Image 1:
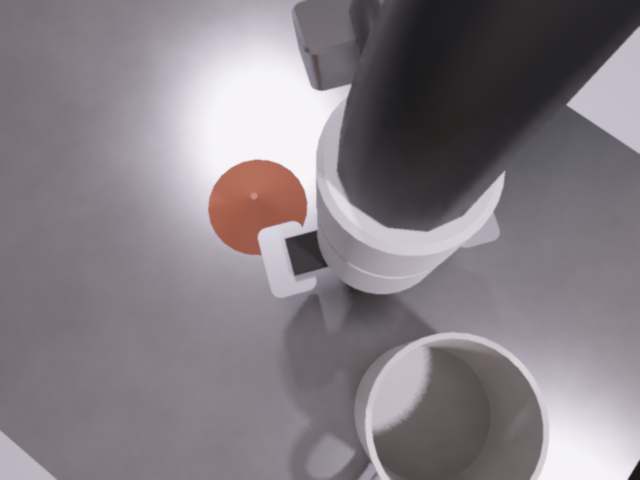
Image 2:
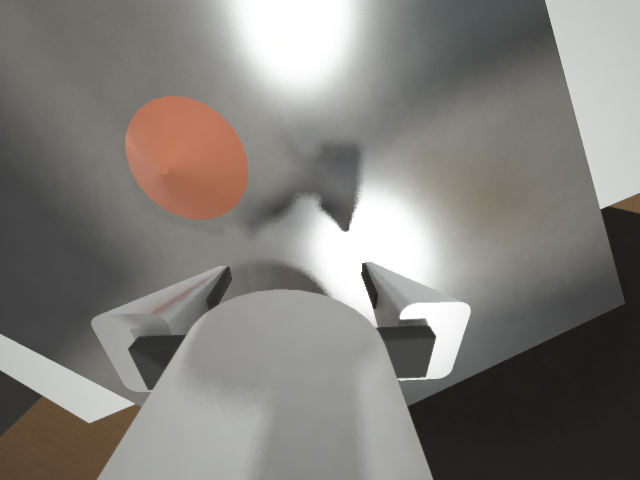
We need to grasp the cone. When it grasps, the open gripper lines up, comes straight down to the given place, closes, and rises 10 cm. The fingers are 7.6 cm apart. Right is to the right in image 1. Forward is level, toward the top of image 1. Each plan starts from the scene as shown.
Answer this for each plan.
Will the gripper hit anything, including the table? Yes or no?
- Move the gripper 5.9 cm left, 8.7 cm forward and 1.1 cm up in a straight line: No
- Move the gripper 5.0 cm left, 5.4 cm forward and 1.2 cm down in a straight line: Yes
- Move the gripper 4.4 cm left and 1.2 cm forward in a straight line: No
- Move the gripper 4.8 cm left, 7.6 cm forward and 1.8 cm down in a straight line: Yes
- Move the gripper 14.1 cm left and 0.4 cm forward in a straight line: No
